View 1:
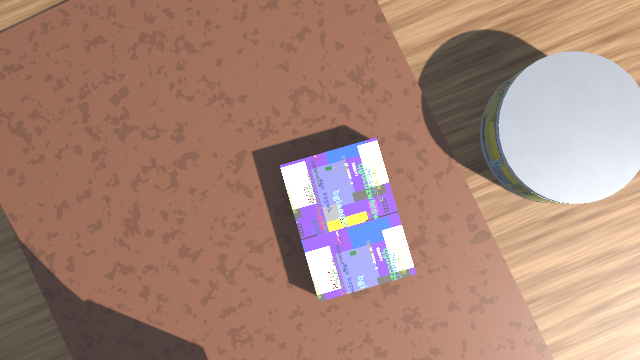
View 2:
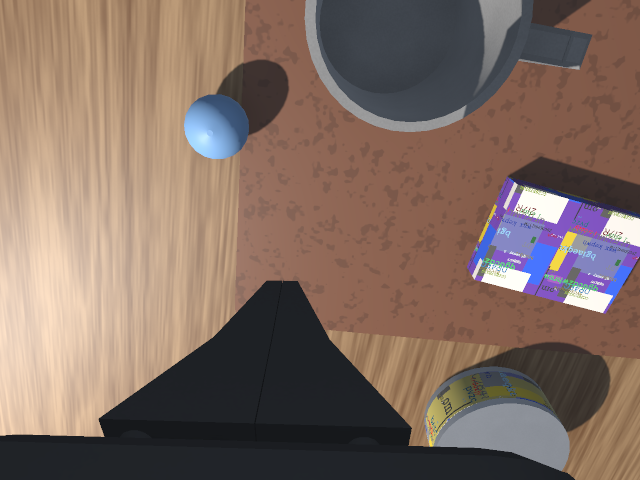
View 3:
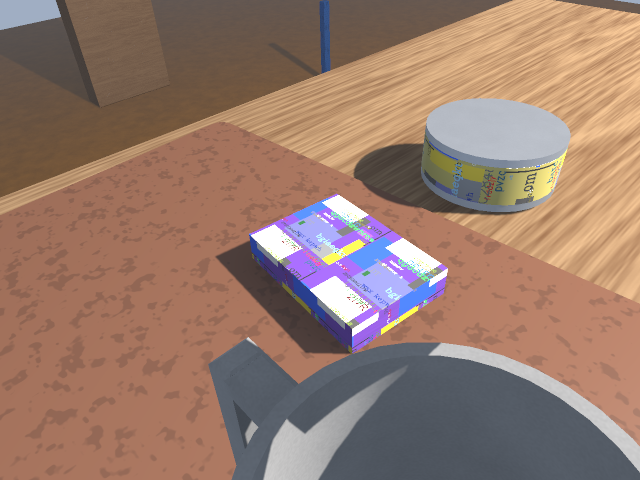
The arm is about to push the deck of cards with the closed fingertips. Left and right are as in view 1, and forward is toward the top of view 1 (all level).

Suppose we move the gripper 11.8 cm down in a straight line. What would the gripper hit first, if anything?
Nothing
